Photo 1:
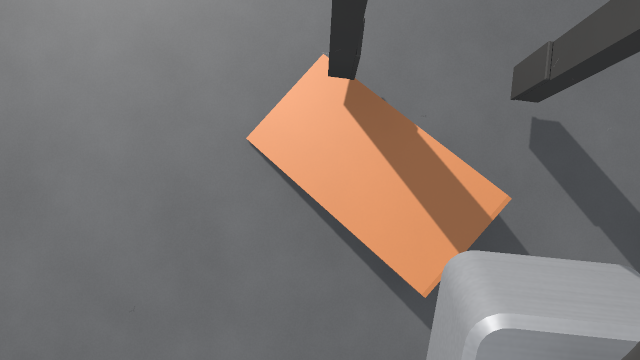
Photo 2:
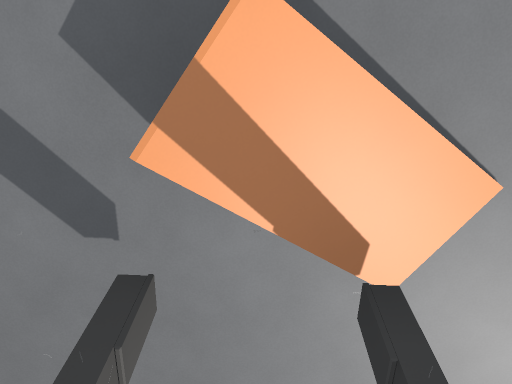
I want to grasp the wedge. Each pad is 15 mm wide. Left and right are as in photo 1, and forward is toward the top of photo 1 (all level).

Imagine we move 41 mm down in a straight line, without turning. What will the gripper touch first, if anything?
The wedge
